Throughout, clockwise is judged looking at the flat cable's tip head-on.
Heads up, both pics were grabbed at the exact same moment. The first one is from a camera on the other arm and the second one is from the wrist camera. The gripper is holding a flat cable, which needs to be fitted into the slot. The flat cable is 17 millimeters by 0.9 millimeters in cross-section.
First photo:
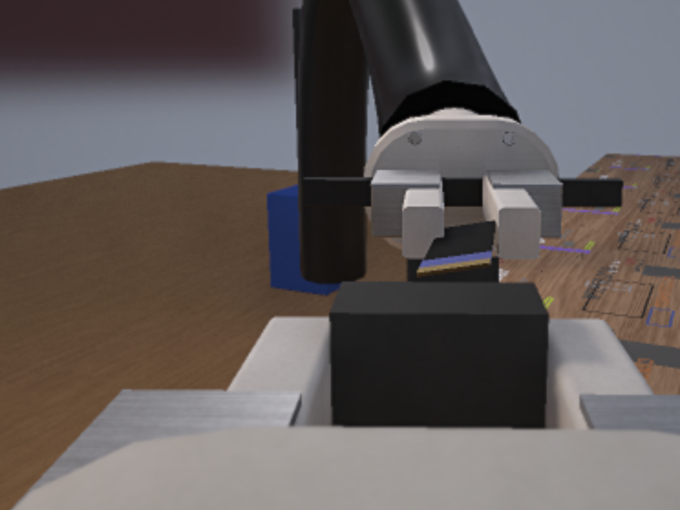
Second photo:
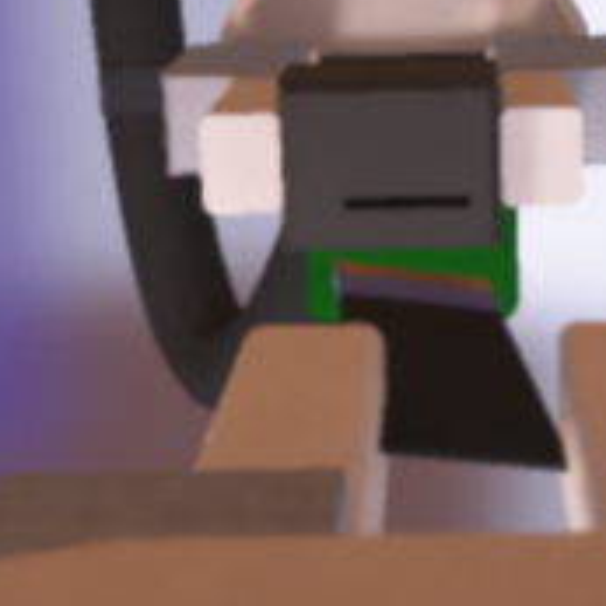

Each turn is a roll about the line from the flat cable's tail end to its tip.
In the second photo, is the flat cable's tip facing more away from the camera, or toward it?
away
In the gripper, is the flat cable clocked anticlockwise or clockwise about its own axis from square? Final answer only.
anticlockwise
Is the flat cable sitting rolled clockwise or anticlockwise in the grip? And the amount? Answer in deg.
11 degrees anticlockwise
